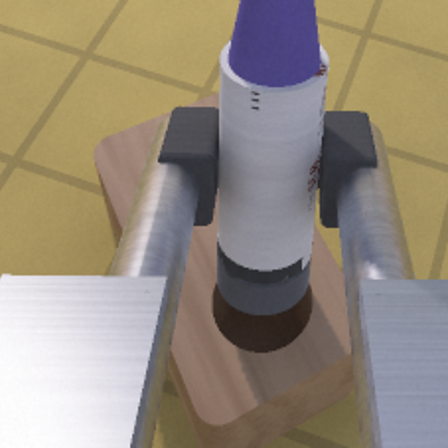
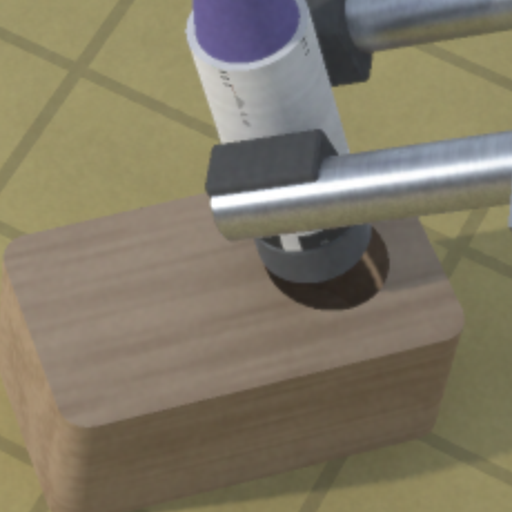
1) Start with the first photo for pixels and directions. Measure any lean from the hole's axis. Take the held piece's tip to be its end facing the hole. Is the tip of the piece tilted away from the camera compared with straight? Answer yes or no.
no
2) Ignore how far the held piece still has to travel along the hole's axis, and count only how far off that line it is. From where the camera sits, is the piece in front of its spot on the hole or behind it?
behind
